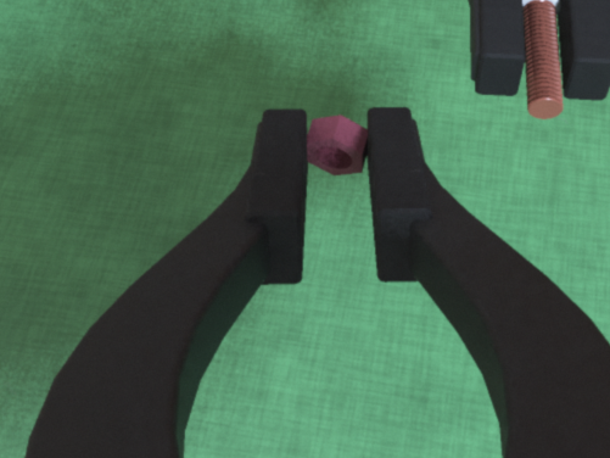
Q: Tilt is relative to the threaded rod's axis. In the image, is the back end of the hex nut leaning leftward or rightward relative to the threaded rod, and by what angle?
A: Leftward, 10°
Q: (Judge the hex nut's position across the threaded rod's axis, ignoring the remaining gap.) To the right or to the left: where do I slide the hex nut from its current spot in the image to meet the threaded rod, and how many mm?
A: To the right, 34 mm
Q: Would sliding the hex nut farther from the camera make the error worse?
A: Yes
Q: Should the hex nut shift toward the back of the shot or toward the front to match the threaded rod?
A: Toward the front
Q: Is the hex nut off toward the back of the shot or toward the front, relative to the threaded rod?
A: Toward the back
